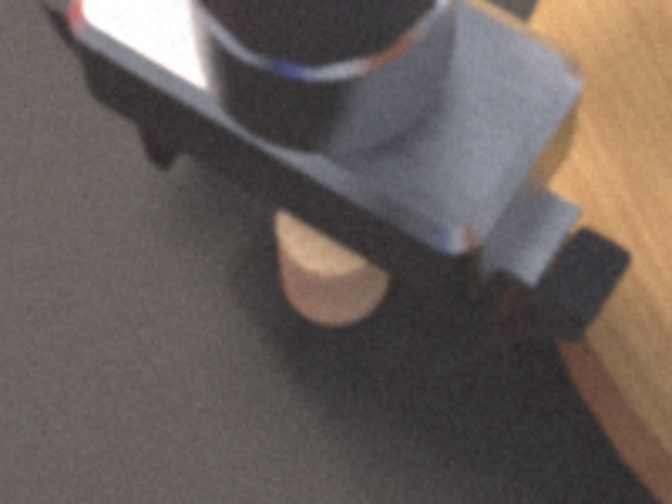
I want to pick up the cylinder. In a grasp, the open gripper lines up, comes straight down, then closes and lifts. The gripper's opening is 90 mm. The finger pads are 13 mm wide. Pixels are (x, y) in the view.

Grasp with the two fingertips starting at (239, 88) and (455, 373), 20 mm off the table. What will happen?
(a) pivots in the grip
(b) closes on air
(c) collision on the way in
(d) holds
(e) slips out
d
